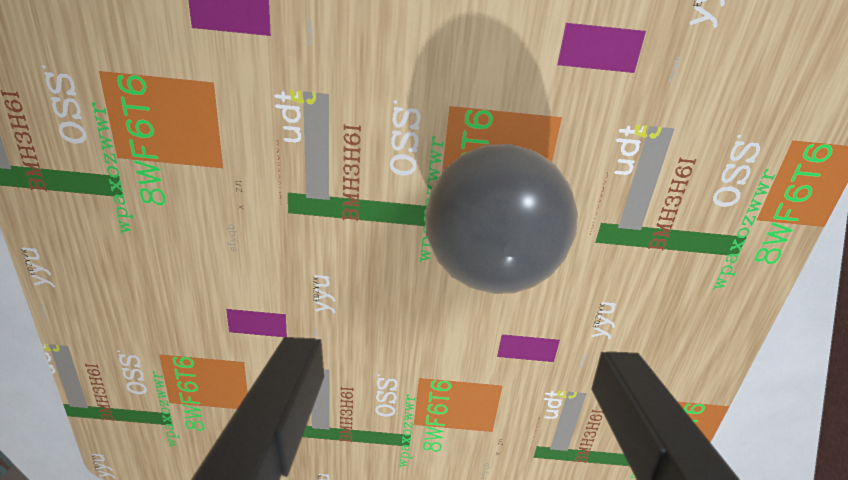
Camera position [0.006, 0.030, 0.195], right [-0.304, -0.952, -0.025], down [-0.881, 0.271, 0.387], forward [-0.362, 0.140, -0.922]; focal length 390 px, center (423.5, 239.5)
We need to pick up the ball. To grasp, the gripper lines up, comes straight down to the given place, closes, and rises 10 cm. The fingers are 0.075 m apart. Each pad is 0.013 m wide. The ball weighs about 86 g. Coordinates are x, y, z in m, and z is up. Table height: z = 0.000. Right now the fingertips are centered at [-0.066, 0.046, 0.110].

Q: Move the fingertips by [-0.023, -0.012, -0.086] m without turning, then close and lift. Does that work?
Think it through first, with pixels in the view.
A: Open fingertips: [409, 272] and [560, 278]
Their height above the table: 0.024 m
Way in: clear.
The fingers overlap it by 0.028 m from their tips.
They meet a corner or a slope.
That's too steep for friction to hold.
Answer: No.
